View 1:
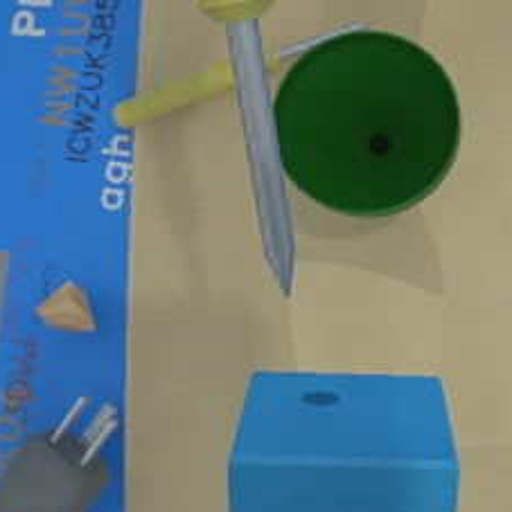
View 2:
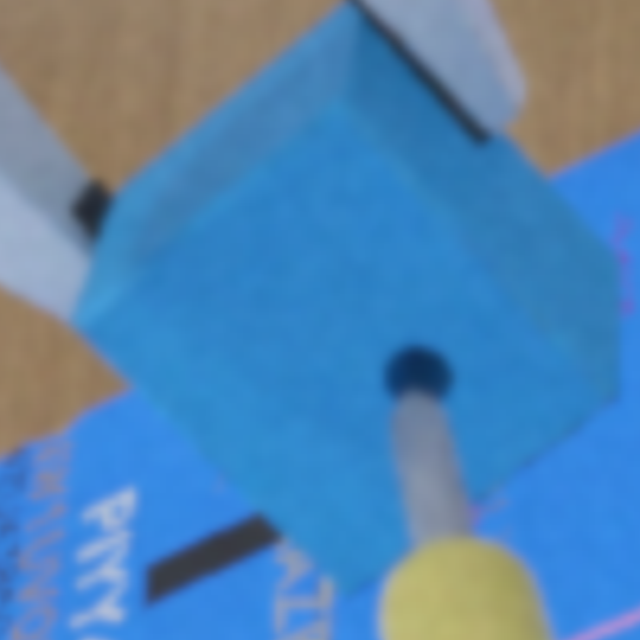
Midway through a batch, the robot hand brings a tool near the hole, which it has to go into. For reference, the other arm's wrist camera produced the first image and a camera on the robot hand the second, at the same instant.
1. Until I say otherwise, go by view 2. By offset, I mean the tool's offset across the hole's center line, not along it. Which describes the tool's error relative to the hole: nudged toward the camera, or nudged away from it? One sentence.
It's nudged toward the camera.
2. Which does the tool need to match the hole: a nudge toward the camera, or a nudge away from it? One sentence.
It needs a nudge away from the camera.
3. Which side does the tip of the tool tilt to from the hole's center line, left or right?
left
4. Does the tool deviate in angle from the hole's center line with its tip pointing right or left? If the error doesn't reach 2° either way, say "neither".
left
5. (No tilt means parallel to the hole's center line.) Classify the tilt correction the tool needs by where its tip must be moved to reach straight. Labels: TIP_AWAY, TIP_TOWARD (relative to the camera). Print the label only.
TIP_TOWARD
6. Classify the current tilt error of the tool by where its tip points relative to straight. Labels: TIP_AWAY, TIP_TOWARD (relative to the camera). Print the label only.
TIP_AWAY
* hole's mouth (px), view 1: (320, 398)
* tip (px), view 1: (287, 296)
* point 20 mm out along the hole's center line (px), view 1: (323, 247)
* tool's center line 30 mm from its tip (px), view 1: (246, 51)
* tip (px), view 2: (411, 395)
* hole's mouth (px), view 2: (418, 377)
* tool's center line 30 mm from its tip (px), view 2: (451, 572)
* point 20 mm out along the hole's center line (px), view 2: (401, 510)
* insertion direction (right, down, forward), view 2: [-0.01, -0.53, 0.85]
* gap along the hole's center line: 15 mm
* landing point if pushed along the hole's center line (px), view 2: (423, 304)
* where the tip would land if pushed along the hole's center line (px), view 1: (286, 409)
